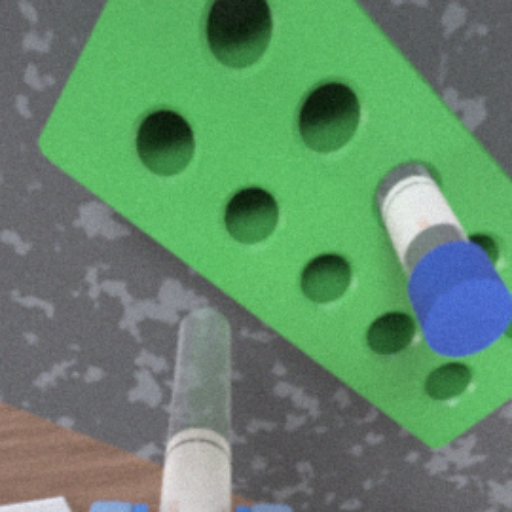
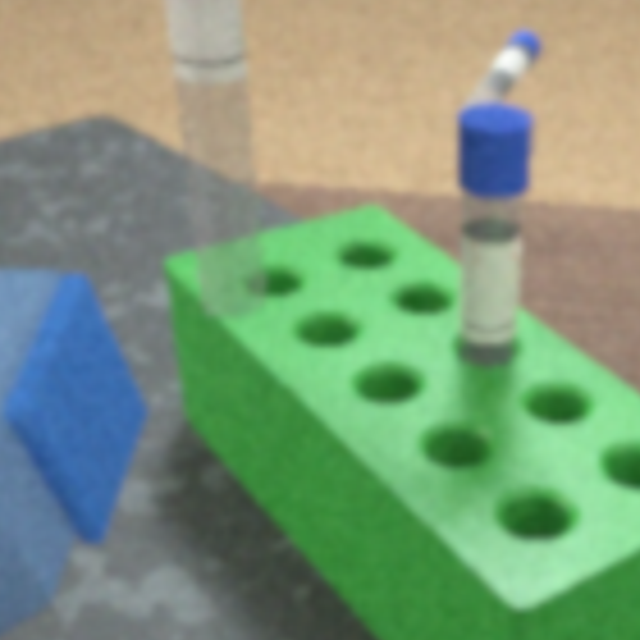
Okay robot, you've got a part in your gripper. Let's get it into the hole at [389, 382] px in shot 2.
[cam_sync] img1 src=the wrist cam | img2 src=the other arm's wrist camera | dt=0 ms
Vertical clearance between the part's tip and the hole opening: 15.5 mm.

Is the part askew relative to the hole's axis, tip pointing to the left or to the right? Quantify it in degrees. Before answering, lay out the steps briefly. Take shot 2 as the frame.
Tip at (235, 304)
50 mm back along its center line: (210, 66)
If it were straight, that would be at (211, 70)
The difference has a component of 1.9 px to the left
At about 5.7 px/mm, that's 1.9 / 5.7 = 0.3 mm
Its back end leans asin(0.3 / 50) = 0° that way
So: 0°
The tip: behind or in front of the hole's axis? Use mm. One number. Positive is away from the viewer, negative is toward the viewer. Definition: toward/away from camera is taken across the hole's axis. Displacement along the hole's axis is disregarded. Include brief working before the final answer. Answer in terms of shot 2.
Shot 2: tip at (235, 304), hole at (389, 382)
Shot 1: tip at (205, 330), hole at (326, 281)
Let g be the gap along the axis, d the offset away from shot 2's camera, and s the offset to the right in shot 2
s ≈ -30.5 mm
In shot 2 it looks 16.7 mm out along the axis: 0.82 g + 0.57 d + 0.04 s = 16.7
In shot 1 it looks 1.1 mm out along the axis: 0.47 g - 0.88 d - 0.06 s = 1.1
Solving: g = 15.5 mm, d = 9.1 mm
So: +9.1
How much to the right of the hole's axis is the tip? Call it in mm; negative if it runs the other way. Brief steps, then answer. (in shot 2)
Tip at (235, 304), hole at (389, 382)
Gap along the axis ≈ 15.5 mm
Pushed straight in, it lands at (241, 366)
Its miss has a component of 146.5 px to the left
Scale that way ≈ 4.81 px/mm
Offset = 146.5 / 4.81 = 30.5 mm
So: -30.5
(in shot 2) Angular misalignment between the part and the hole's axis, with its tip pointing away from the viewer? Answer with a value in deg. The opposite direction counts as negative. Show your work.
If it were straight, the part would be seen about 59° from end-on
It's seen about 62° from end-on
Its back end leans 62 - 59 = 3° away from the viewer, so its tip points toward the viewer
So: -3
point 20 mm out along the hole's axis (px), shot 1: (336, 322)
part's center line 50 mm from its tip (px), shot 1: (198, 457)
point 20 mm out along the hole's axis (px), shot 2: (387, 302)
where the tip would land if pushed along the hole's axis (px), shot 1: (205, 299)
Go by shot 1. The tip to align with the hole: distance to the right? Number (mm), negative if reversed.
+31.8
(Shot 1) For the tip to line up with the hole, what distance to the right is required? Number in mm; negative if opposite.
+31.8
